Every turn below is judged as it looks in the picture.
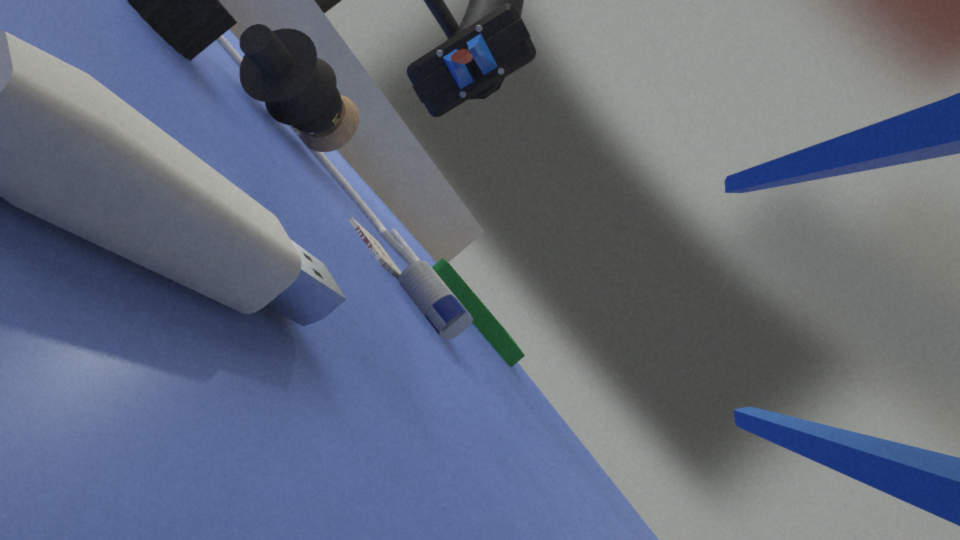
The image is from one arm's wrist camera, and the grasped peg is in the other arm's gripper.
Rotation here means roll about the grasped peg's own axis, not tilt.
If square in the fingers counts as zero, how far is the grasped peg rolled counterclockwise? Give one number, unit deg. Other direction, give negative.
-6.7
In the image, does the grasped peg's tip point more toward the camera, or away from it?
Toward
